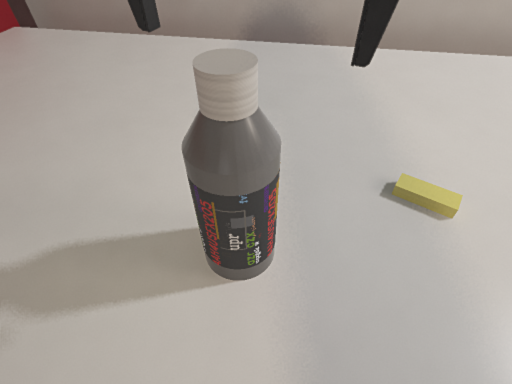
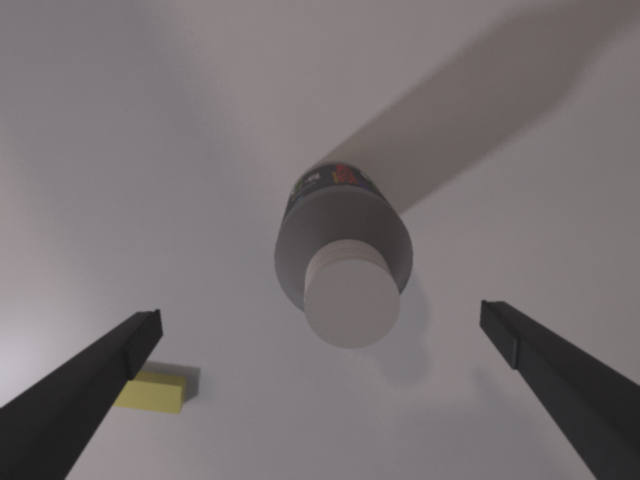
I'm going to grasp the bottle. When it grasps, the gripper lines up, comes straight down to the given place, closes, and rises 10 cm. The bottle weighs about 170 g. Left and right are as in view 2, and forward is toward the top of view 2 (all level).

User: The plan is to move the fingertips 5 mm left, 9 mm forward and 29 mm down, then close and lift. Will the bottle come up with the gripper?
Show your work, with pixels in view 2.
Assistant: Open fingertips: (170, 257) and (436, 249)
Their height above the table: 120 mm
Way in: clear.
The fingers overlap it by 21 mm from their tips.
They only catch its edge, so the first finger pushes it aside.
Answer: No

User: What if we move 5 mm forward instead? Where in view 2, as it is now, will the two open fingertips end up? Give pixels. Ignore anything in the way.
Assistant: (160, 306) and (481, 297)

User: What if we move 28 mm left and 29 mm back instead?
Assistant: (74, 414) and (375, 406)

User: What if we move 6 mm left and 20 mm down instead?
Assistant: (163, 294) and (440, 286)

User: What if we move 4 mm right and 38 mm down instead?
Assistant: (207, 274) and (456, 267)
